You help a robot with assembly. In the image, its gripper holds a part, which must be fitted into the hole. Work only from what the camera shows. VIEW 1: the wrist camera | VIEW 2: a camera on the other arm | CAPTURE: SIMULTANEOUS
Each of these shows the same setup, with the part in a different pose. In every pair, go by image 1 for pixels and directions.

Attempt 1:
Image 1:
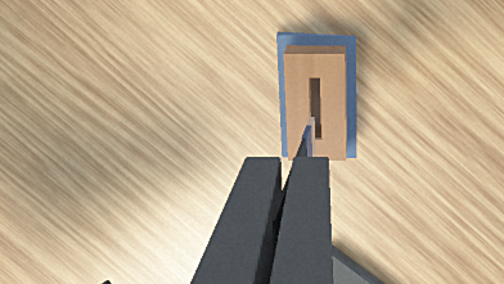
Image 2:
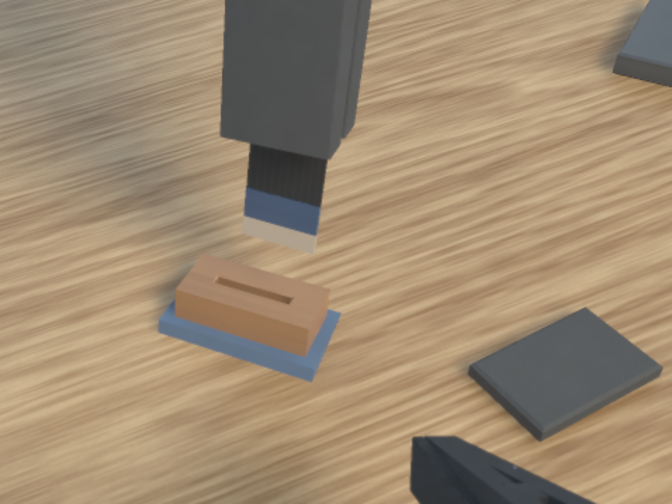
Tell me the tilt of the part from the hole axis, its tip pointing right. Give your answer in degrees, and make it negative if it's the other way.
4
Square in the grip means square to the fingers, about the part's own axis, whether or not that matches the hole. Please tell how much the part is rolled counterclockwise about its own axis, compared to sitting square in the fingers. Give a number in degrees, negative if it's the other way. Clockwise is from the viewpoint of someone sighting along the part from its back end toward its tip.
0
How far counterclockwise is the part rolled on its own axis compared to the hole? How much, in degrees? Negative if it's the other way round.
0
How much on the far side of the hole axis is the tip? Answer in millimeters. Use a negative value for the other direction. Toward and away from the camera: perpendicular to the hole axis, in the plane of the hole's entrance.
4
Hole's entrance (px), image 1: x=315, y=108
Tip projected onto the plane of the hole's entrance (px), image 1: x=317, y=124

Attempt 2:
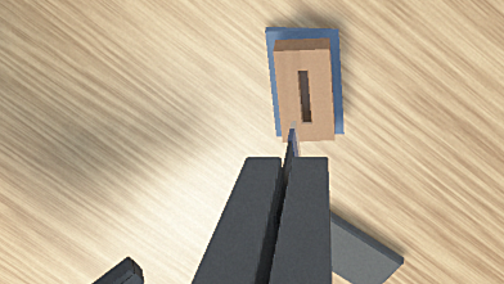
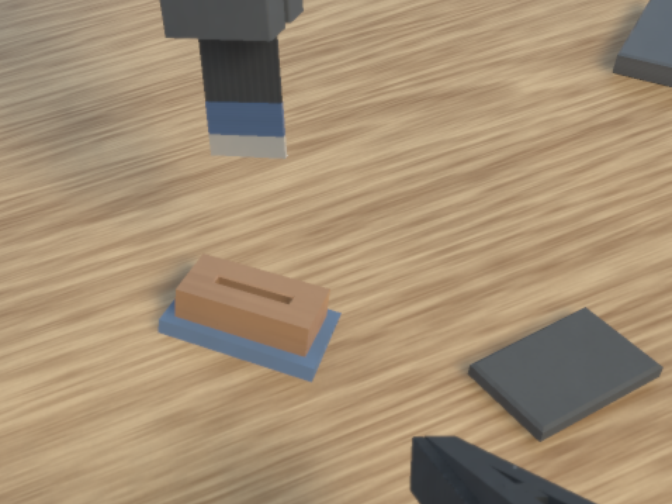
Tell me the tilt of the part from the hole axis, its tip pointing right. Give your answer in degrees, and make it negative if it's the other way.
2
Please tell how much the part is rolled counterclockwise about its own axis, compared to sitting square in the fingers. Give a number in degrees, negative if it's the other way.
6
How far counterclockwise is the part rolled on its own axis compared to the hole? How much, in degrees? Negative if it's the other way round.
4
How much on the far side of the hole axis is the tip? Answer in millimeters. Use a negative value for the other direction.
-3
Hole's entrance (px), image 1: x=305, y=97
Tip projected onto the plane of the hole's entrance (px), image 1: x=303, y=87

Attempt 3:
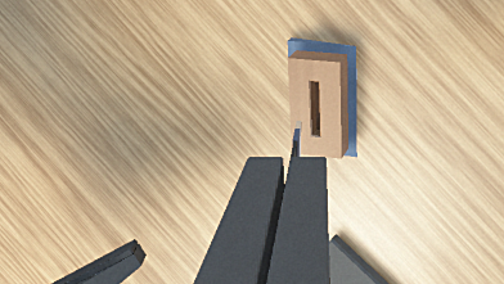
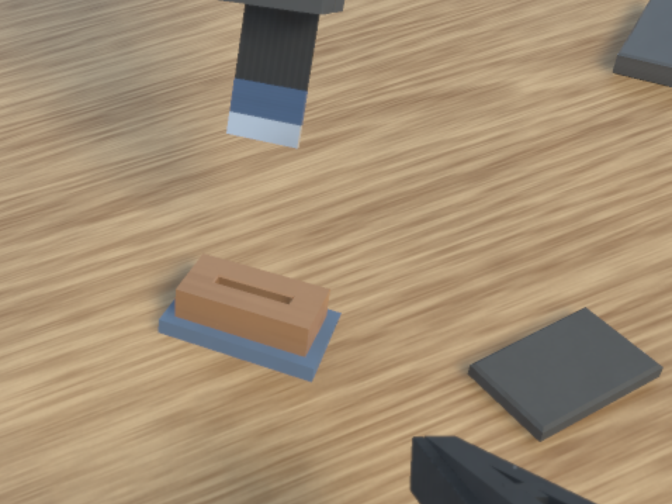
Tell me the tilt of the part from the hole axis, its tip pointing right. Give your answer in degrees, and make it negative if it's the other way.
-15
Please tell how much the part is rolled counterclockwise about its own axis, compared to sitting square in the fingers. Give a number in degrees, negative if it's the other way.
-3
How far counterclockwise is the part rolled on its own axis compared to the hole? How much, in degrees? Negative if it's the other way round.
-3
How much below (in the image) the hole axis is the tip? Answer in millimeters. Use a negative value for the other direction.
-2
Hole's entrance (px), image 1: x=315, y=109
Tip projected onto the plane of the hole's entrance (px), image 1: x=336, y=102

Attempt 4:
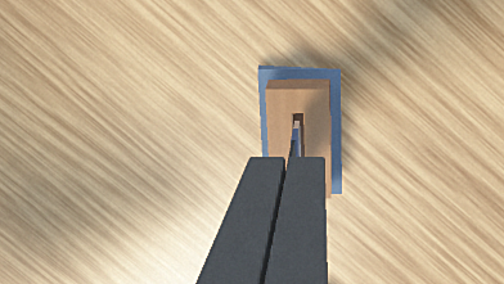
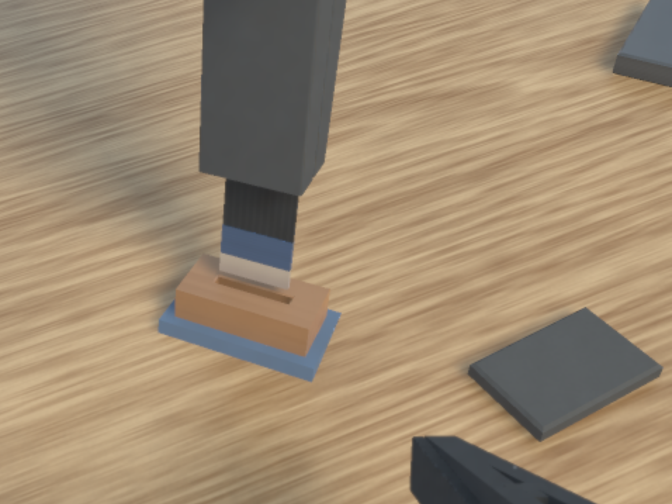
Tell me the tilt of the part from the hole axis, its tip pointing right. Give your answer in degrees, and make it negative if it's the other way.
0
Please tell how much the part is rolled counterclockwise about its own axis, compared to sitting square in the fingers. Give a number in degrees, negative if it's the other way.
0
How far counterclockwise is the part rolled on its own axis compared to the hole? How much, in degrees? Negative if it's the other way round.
0
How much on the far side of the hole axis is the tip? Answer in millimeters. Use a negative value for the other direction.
0
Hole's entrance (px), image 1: x=299, y=145
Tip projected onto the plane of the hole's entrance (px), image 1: x=299, y=145

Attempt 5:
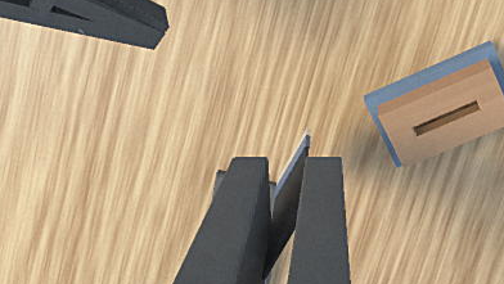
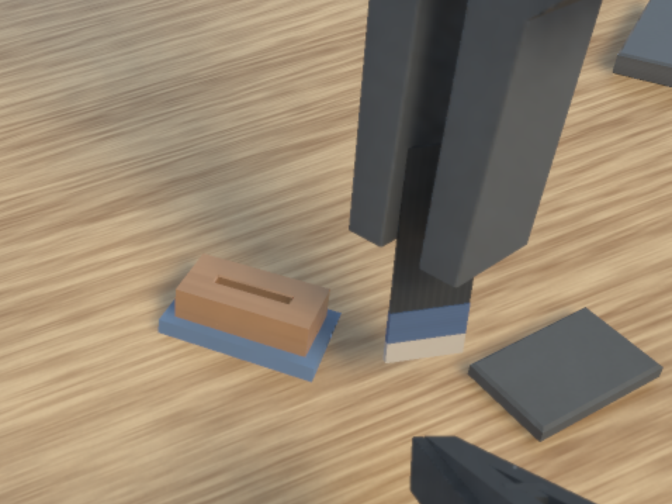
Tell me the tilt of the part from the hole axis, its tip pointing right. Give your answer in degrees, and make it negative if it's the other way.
-2
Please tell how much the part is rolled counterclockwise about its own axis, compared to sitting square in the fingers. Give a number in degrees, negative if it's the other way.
-30
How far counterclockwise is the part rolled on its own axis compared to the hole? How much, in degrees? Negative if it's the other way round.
35
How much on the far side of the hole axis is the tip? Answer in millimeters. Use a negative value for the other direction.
6
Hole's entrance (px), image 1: x=446, y=119
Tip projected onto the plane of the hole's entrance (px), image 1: x=294, y=150

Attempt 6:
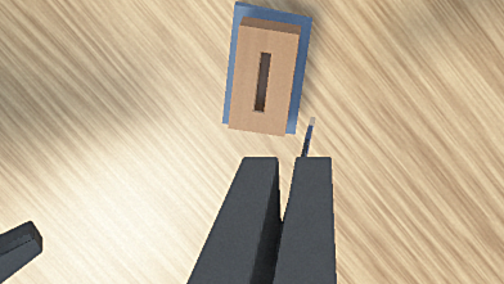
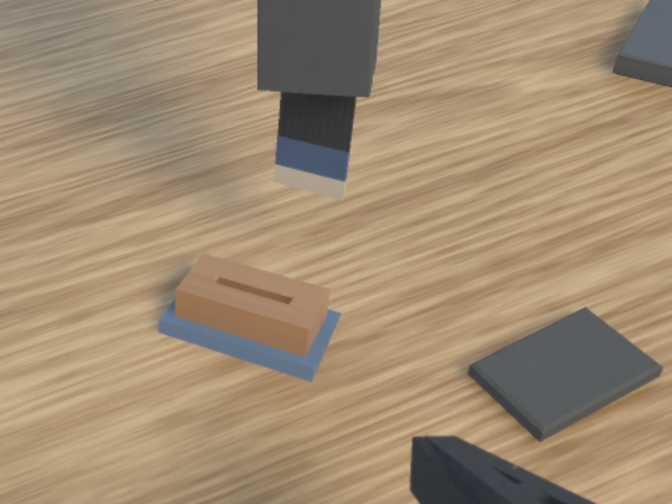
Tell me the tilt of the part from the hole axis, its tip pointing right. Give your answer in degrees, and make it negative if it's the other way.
3
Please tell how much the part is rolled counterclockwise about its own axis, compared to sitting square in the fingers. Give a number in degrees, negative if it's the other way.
-12
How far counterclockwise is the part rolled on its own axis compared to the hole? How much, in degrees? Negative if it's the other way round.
-2
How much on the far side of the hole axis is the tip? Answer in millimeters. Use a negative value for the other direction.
4
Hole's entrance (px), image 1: x=262, y=82
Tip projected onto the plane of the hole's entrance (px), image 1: x=312, y=111
